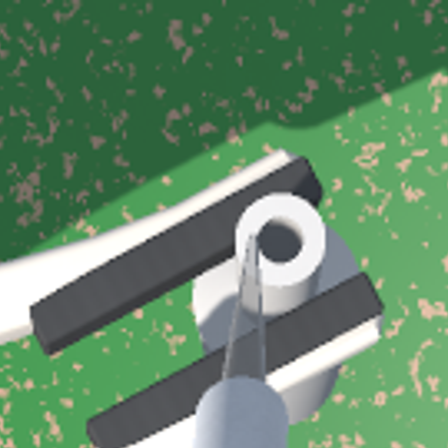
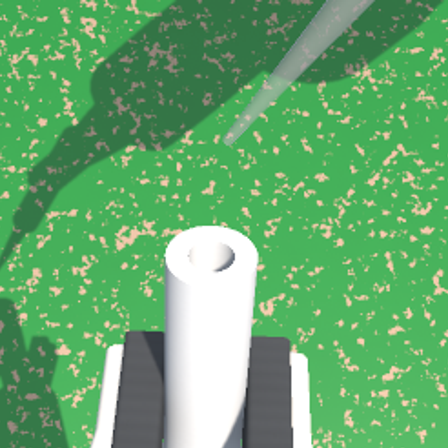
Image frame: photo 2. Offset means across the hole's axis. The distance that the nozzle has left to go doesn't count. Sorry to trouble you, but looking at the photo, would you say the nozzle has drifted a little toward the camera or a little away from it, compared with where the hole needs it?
toward
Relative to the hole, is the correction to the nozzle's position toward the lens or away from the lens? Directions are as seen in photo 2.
Away from the lens
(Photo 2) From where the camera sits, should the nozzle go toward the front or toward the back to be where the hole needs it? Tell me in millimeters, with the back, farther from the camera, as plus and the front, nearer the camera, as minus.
+4 mm
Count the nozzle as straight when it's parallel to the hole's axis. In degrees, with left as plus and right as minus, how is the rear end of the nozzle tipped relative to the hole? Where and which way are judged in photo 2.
-26°
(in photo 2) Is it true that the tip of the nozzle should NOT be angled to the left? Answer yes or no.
yes
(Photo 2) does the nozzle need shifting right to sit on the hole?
no
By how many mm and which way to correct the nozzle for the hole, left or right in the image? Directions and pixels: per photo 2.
1 mm left
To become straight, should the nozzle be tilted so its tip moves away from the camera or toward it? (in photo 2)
It should be tilted so its tip moves toward the camera.
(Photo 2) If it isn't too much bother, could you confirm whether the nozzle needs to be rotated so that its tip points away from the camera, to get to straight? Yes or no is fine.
No
